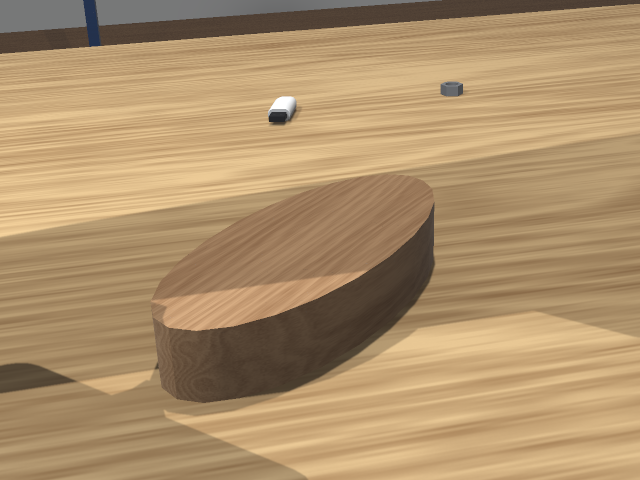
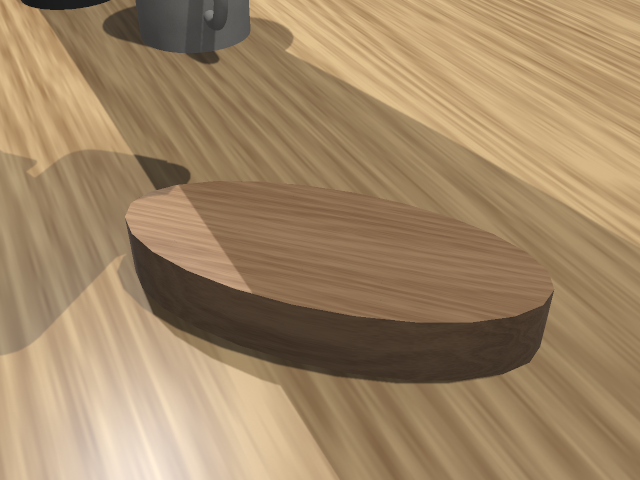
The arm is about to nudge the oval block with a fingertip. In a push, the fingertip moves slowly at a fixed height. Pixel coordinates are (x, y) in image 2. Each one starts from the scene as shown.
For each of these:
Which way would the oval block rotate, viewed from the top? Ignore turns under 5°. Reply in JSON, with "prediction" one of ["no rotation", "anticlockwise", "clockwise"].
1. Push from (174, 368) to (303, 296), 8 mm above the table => {"prediction": "no rotation"}
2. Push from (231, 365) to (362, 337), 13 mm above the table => {"prediction": "anticlockwise"}
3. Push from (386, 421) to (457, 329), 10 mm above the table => {"prediction": "anticlockwise"}
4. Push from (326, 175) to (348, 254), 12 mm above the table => {"prediction": "clockwise"}
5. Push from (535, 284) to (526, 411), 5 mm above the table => {"prediction": "clockwise"}
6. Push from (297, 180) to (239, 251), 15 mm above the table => {"prediction": "anticlockwise"}
